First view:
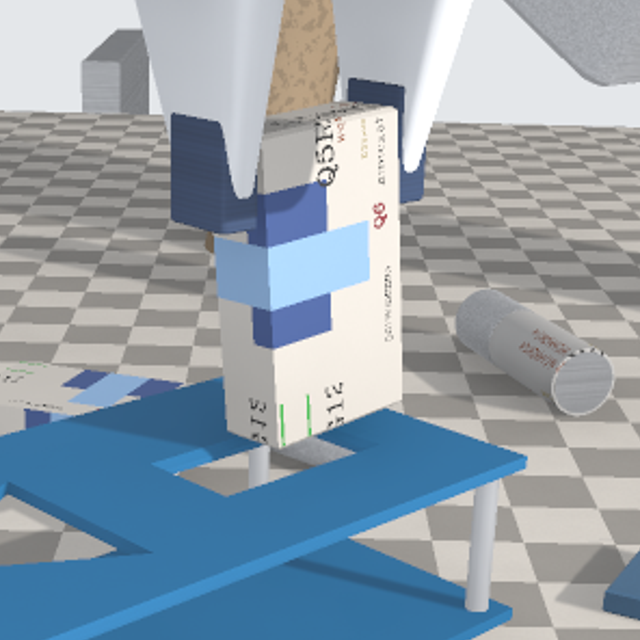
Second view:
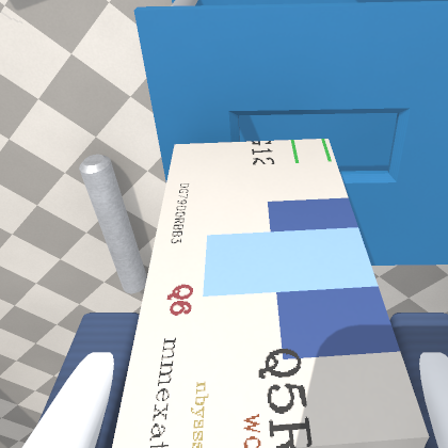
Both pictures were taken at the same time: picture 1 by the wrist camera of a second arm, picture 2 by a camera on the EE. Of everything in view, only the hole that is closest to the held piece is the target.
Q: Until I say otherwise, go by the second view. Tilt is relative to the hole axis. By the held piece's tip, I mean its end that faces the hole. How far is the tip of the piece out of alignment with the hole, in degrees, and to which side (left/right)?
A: 4 degrees, left
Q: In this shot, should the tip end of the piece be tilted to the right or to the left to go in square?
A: It should be tilted to the right.
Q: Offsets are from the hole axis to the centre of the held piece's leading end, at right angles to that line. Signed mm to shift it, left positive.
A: -16.4 mm
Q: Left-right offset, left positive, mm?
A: 16.4 mm
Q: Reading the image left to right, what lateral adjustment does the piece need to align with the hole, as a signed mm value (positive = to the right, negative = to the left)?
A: +16.4 mm
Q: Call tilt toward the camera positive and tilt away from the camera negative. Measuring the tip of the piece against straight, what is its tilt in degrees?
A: +2°
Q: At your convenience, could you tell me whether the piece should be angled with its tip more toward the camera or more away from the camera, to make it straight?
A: Away
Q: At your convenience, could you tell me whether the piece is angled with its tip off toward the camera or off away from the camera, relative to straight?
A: Toward
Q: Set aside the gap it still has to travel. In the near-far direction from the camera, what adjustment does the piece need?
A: Move it nearer the camera.
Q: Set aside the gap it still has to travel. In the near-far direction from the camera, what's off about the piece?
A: It's too far from the camera.
